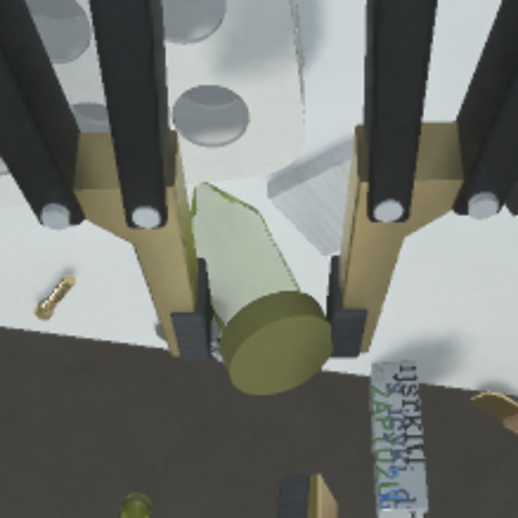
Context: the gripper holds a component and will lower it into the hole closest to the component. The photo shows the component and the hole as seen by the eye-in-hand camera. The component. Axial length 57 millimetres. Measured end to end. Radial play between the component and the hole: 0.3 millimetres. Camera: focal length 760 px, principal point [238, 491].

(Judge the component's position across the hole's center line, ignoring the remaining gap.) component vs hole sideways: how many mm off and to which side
1.5 mm, left
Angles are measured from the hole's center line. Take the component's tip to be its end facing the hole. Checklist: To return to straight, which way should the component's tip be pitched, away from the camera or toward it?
The tip should be pitched 11° toward the camera.
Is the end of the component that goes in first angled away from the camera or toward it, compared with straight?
away
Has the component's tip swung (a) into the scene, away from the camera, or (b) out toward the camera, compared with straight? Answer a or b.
a
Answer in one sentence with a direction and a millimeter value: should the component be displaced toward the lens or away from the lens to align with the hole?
It should be displaced 3.0 mm away from the lens.
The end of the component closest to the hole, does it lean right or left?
It leans left.
